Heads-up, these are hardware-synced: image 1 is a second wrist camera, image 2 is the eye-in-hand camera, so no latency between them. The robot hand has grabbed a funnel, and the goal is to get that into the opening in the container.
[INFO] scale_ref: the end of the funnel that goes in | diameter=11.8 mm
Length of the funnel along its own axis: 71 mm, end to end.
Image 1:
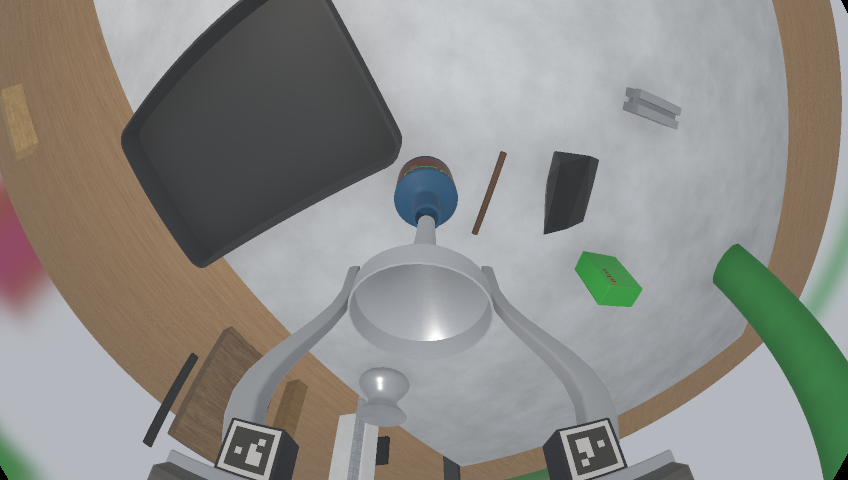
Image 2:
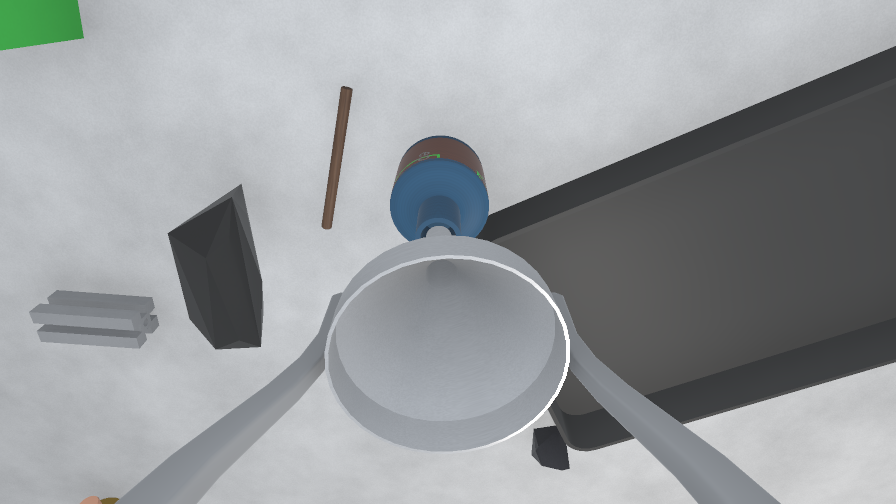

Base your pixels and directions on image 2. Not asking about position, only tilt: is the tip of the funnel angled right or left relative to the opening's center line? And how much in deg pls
left, 3 degrees

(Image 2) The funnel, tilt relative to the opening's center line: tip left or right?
left

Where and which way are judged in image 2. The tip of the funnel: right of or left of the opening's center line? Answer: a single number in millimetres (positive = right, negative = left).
0.1

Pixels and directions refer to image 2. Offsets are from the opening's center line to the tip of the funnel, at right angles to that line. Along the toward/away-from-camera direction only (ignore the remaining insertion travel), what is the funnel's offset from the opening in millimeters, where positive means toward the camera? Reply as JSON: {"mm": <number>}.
{"mm": 1.8}

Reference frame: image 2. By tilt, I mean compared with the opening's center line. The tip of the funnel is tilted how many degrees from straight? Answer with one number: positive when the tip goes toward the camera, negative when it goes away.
-4°
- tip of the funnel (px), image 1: (426, 222)
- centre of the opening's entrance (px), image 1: (426, 218)
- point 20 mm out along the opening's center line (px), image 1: (427, 234)
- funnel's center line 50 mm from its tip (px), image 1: (422, 282)
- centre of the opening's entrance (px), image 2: (438, 238)
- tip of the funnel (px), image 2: (438, 237)
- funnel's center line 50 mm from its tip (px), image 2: (444, 313)
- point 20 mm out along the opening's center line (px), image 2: (437, 267)
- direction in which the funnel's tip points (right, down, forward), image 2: [-0.05, -0.41, 0.91]
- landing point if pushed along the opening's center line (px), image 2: (438, 234)
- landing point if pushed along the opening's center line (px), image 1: (426, 220)
